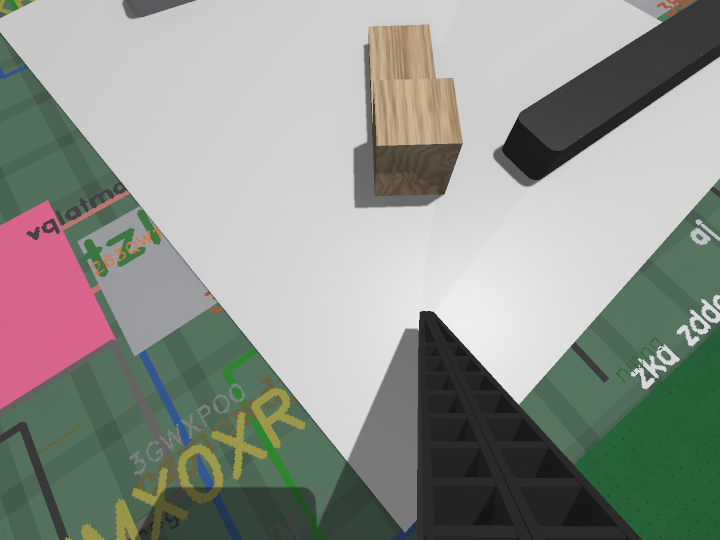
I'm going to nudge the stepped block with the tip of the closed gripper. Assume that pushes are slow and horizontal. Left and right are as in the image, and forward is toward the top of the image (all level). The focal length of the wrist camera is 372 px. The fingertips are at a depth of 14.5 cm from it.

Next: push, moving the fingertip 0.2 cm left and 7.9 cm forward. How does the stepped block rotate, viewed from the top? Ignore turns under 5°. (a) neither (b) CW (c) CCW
a

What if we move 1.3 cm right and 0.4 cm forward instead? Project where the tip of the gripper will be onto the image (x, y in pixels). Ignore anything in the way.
(457, 314)

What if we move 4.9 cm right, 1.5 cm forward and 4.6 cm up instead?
(617, 239)

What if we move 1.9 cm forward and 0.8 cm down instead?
(419, 285)
